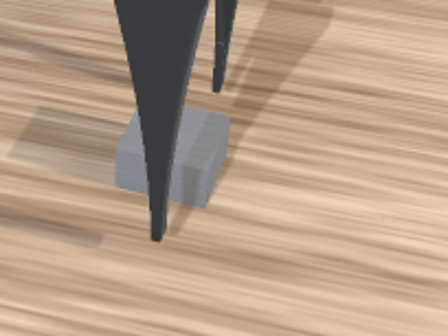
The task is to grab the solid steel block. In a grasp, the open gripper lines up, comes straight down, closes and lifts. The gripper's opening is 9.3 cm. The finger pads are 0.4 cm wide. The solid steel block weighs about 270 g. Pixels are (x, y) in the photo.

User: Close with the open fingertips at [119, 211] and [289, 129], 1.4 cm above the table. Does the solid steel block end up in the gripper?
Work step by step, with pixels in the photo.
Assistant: Way in: clear.
The fingers overlap it by 0.8 cm from their tips.
They meet a corner or a slope.
That's too steep for friction to hold.
Answer: No.
